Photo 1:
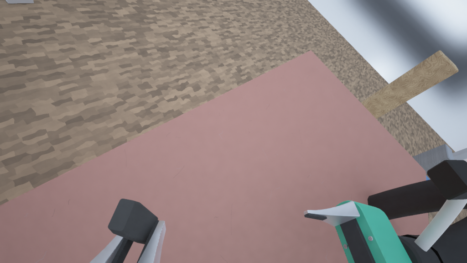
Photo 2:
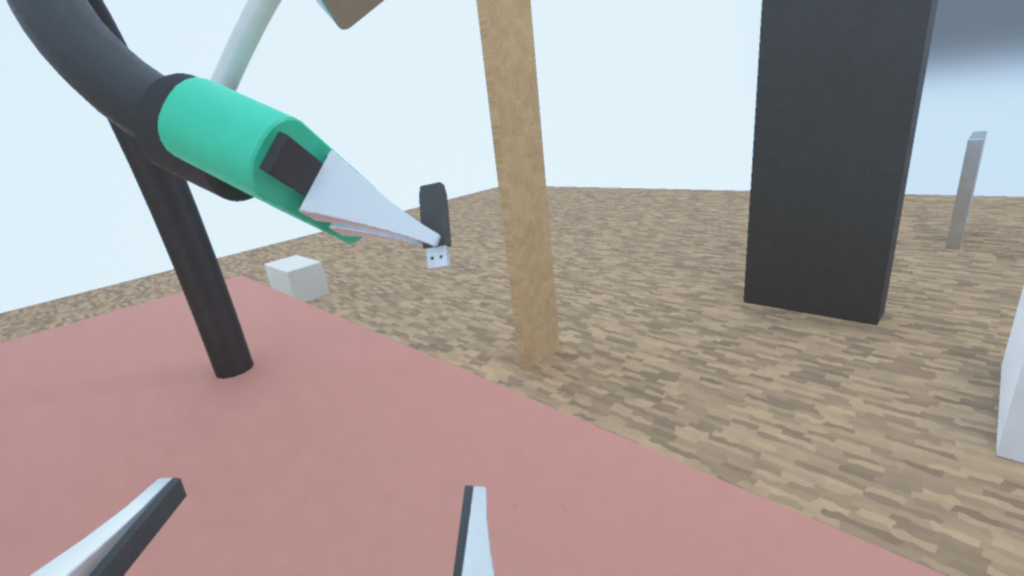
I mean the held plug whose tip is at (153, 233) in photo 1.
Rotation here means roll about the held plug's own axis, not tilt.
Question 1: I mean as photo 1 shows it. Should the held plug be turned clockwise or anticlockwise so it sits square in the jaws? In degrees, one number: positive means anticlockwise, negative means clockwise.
9

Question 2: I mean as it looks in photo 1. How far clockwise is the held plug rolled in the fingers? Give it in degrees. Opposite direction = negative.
9

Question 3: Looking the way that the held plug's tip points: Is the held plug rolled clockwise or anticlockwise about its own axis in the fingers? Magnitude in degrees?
clockwise, 9°
